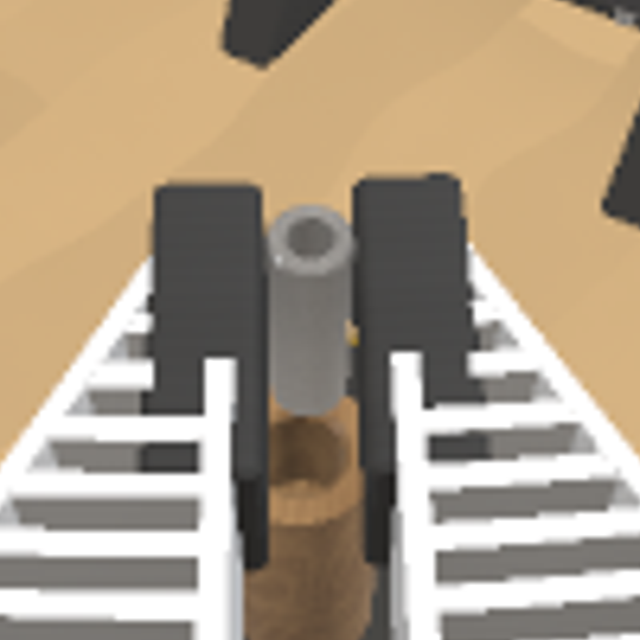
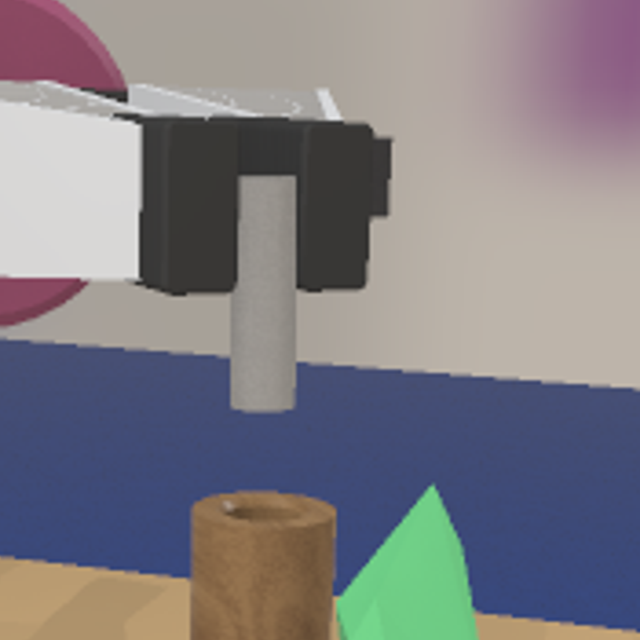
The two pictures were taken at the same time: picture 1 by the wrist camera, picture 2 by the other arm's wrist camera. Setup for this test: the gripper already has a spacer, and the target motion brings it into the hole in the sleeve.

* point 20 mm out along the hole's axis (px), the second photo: (269, 346)
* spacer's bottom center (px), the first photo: (308, 383)
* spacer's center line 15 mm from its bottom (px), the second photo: (263, 278)
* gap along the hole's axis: 13.1 mm

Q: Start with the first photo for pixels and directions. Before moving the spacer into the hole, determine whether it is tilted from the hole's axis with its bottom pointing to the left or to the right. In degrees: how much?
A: 1° left
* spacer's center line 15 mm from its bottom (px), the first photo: (309, 307)

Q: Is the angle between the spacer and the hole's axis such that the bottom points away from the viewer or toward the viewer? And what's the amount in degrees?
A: 1° away

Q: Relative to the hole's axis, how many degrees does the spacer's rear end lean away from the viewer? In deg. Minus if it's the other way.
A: -1
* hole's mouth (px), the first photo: (298, 452)
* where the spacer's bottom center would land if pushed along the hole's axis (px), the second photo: (259, 512)
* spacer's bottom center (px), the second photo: (262, 405)
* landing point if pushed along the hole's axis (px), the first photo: (310, 442)
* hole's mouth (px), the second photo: (264, 509)

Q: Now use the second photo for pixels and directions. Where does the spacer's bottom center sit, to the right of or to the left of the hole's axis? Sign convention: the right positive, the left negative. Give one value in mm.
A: -0.6
